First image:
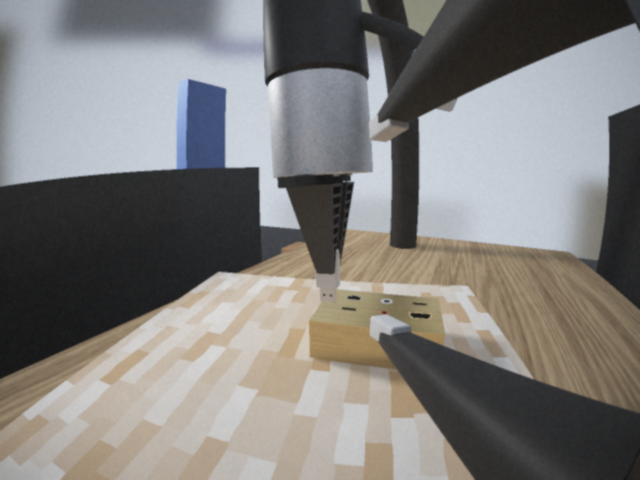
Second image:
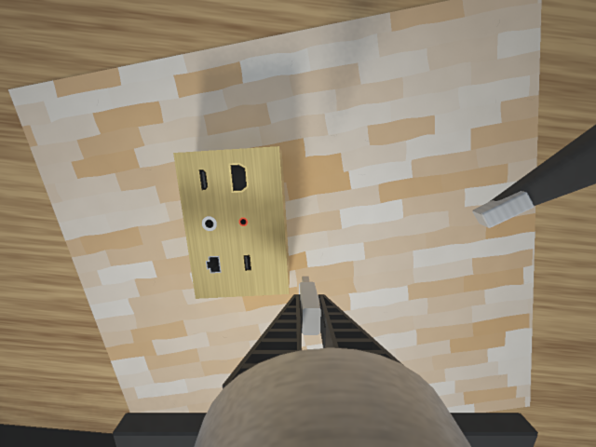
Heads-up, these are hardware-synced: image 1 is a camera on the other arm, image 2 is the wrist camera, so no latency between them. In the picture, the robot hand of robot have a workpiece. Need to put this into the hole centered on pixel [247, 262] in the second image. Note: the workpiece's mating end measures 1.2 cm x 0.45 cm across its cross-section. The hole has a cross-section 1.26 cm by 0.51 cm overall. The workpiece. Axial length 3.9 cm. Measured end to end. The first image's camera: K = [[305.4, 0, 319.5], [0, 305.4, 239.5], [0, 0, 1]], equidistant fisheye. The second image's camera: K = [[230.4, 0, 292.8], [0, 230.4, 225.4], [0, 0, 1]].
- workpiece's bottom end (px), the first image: (328, 300)
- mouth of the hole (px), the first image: (348, 308)
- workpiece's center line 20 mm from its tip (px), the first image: (327, 275)
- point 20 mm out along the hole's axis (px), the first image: (349, 288)
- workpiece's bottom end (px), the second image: (305, 284)
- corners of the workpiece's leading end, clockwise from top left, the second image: (301, 276), (308, 275), (308, 292), (301, 292)
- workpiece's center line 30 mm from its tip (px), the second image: (309, 311)
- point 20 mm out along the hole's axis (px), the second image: (241, 273)
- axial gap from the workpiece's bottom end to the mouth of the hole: 25.4 mm
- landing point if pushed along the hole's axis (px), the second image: (303, 269)
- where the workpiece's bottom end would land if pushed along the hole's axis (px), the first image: (328, 330)
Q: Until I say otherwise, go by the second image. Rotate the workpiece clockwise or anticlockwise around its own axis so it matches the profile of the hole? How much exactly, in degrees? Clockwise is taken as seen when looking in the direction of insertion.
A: anticlockwise, 3°
